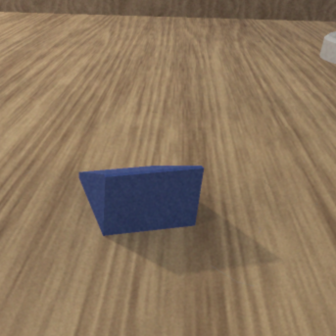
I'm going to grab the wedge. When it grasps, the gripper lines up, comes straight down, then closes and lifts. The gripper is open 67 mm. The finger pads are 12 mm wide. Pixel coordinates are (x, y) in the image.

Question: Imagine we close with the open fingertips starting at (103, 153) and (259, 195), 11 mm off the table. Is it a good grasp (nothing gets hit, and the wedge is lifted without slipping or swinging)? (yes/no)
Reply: no
